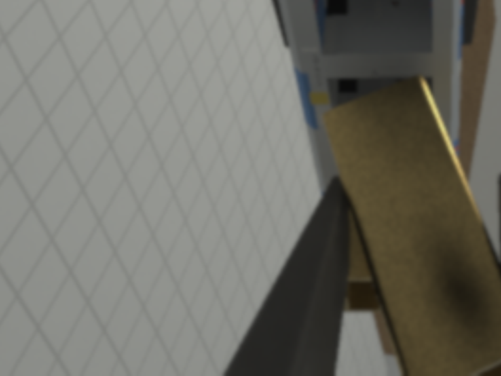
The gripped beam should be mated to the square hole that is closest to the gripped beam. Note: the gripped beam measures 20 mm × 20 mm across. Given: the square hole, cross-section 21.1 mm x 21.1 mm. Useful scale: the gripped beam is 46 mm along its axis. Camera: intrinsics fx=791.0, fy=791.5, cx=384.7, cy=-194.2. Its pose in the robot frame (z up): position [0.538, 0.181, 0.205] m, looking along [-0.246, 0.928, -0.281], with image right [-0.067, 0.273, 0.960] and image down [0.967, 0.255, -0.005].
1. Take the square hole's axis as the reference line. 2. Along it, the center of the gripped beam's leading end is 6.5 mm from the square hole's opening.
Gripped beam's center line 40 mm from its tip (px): [462, 345]

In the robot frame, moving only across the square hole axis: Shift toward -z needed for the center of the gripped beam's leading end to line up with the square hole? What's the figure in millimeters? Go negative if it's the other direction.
1.0

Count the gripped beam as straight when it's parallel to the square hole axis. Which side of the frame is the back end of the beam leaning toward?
Right
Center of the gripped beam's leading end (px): [379, 115]
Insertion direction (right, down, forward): [0.01, -0.65, 0.76]

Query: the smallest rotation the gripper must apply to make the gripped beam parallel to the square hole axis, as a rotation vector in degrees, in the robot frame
[12, 15, -5]

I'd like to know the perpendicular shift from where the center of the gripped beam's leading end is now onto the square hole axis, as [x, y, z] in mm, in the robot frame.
[4.4, 6.2, -1.0]

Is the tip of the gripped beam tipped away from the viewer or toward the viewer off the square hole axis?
Toward

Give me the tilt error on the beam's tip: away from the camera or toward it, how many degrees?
Toward the camera, 2°

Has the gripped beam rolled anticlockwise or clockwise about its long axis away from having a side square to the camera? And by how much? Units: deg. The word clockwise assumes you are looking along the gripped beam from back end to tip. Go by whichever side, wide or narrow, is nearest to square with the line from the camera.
Clockwise, 1°

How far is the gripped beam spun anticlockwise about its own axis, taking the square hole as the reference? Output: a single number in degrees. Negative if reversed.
6

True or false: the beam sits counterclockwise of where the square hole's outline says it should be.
True.

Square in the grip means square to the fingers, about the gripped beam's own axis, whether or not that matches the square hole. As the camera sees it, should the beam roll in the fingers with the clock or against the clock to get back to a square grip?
with the clock
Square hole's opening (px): [381, 104]
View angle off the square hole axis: 61°
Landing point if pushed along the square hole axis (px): [379, 85]

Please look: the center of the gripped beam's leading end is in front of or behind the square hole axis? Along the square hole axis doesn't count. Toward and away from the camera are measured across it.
In front

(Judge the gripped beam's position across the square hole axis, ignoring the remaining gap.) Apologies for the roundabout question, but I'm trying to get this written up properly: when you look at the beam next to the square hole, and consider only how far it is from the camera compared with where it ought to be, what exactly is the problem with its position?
It's too close to the camera

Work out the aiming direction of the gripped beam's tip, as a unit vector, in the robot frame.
[-0.76, 0.39, -0.51]
